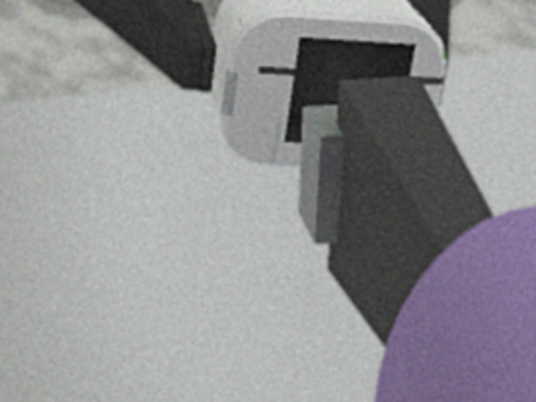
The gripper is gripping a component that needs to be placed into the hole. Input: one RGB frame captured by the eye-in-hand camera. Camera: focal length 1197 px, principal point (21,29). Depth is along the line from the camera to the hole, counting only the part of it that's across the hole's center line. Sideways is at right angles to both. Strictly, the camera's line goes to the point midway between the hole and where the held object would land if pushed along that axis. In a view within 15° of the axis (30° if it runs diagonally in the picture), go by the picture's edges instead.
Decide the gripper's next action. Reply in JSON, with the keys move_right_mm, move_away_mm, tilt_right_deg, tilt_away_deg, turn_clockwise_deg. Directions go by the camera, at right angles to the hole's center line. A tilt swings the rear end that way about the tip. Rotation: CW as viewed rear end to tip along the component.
{"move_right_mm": 2.9, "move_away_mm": -1.7, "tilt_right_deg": -2, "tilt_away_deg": -5, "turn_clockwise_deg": 6}

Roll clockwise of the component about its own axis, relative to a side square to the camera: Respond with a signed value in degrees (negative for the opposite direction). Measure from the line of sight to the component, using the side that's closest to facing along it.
31
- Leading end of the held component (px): (357,153)
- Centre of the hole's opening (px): (348,94)
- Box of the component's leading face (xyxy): [299, 100, 417, 205]
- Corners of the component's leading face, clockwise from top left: (304,106), (417,100), (408,198), (299,205)
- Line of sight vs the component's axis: 34 degrees
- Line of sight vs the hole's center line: 26 degrees
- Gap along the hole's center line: 13.4 mm
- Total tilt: 5 degrees
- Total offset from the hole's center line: 3.4 mm
